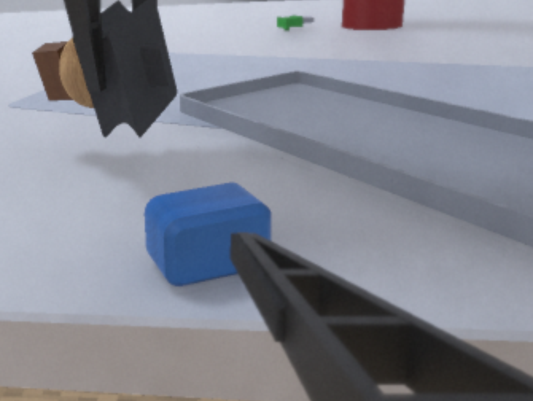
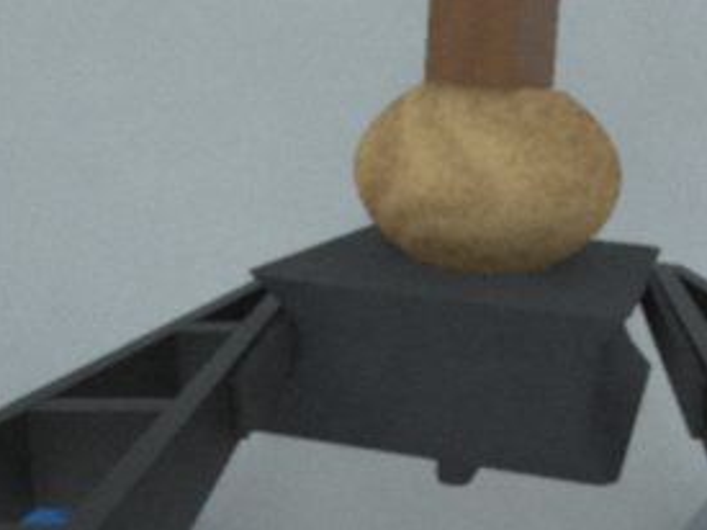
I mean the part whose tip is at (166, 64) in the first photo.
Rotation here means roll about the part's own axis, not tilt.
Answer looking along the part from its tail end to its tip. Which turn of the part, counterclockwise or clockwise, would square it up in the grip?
Counterclockwise
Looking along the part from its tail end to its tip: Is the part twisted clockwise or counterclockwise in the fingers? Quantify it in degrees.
13° clockwise
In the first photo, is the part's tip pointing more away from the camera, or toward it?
Toward
